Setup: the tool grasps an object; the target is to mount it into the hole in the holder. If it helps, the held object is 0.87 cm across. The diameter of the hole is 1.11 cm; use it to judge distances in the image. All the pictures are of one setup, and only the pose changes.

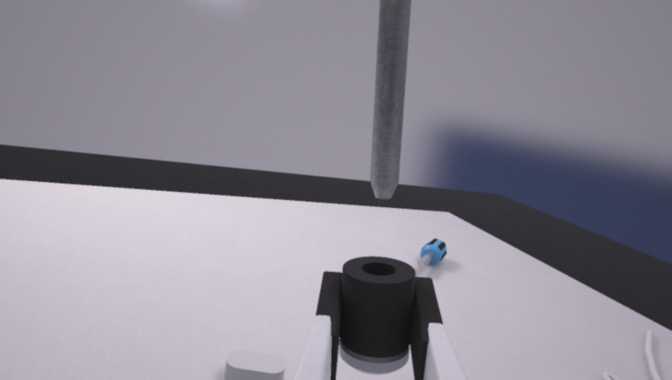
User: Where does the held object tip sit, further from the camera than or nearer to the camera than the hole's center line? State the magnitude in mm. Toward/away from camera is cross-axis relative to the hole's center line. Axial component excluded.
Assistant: 0.0 mm
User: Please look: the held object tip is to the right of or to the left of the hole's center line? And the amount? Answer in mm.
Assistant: 0.0 mm
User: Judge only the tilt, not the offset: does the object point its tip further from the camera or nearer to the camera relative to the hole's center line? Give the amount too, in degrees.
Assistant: 0°
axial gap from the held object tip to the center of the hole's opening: 23.2 mm

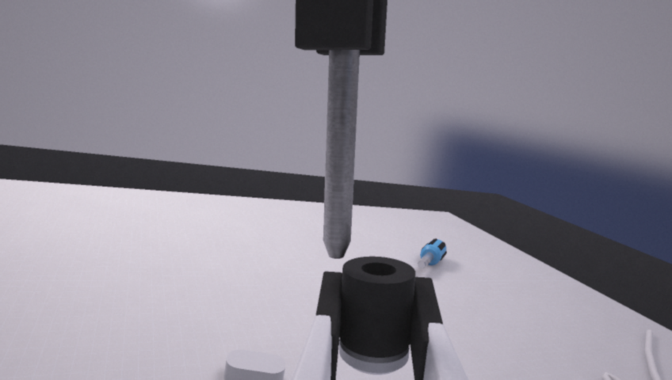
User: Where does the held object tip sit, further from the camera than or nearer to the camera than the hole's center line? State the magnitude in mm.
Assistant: 1.8 mm nearer
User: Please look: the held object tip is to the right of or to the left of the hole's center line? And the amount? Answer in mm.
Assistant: 13.5 mm left
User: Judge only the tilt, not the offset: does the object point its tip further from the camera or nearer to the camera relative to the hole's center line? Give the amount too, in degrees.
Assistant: 0°
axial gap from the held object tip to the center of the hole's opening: 4.0 mm

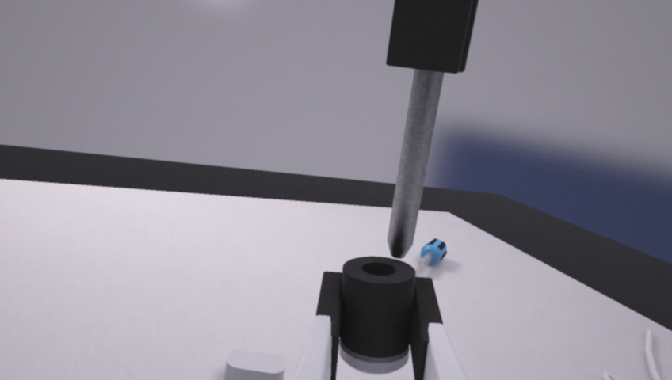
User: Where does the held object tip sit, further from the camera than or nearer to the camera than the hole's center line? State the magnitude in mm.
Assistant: 11.5 mm further
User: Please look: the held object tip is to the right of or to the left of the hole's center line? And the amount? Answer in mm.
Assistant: 5.7 mm right
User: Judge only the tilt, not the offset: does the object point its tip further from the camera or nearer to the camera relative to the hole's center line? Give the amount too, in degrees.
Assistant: 6° further
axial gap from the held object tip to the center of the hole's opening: 0.9 mm
